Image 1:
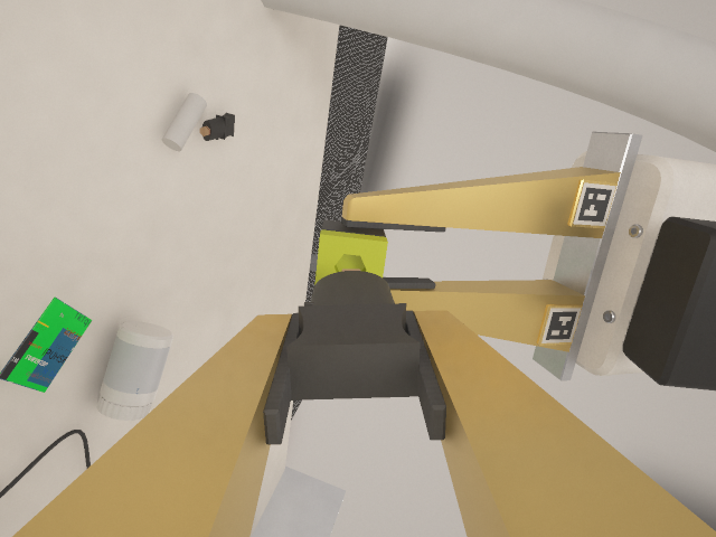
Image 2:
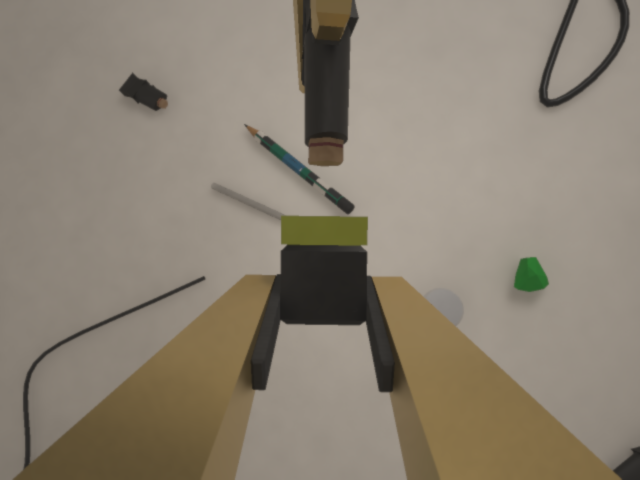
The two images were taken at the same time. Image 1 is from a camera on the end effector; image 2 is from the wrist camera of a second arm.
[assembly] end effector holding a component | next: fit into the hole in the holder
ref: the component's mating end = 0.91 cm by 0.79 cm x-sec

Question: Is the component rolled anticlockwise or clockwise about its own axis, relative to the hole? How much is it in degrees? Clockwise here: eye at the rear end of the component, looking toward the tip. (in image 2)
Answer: anticlockwise, 8.0 degrees

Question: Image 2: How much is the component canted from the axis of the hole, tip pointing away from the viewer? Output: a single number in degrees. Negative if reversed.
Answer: 0.2

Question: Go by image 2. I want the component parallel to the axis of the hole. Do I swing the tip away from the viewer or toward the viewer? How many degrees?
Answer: toward, 0.2 degrees
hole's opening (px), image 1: (350, 268)
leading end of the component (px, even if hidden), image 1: (351, 282)
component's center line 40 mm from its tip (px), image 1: (353, 351)
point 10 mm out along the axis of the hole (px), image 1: (350, 279)
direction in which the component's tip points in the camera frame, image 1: [-0.02, -0.29, 0.96]
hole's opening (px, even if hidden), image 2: (324, 217)
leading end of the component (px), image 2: (325, 163)
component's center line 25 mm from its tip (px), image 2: (326, 58)
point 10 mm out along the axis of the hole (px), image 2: (324, 176)
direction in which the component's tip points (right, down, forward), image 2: [-0.01, 1.00, 0.02]
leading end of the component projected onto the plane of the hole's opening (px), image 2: (324, 217)
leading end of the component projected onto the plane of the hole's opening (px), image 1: (351, 268)
